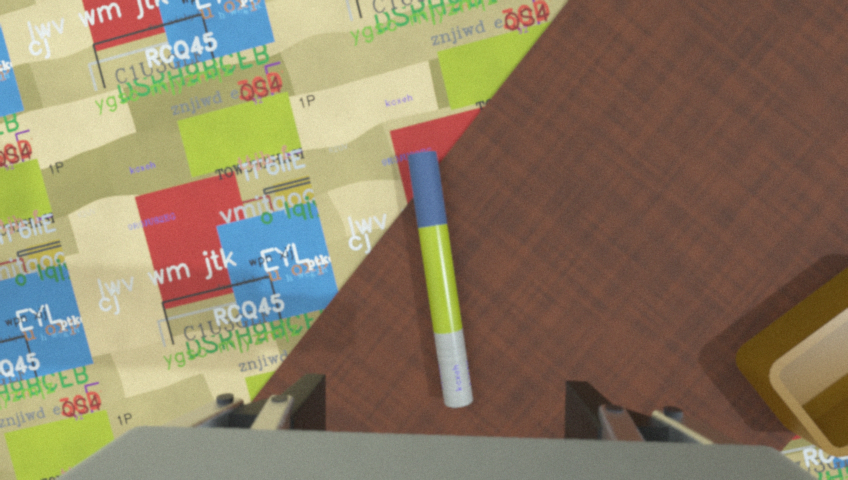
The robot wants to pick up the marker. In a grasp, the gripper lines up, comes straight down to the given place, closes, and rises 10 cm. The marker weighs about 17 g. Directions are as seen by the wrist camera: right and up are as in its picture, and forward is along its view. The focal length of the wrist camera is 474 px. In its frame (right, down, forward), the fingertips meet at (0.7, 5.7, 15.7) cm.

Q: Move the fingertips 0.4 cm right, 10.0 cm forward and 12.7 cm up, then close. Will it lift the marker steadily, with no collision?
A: No
